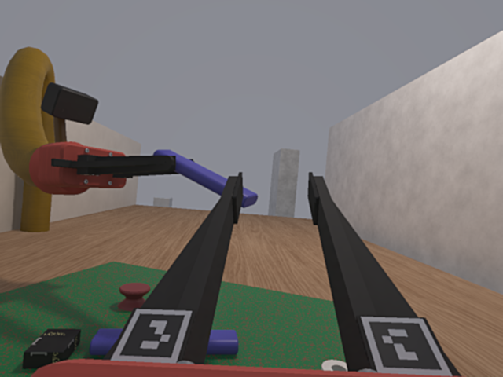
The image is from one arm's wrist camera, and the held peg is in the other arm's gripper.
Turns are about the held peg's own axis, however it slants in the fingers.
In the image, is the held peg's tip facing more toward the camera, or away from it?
toward

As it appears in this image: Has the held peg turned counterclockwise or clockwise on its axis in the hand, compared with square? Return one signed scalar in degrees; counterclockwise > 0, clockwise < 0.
9

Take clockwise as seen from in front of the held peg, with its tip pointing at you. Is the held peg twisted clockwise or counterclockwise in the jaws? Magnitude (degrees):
counterclockwise, 9°
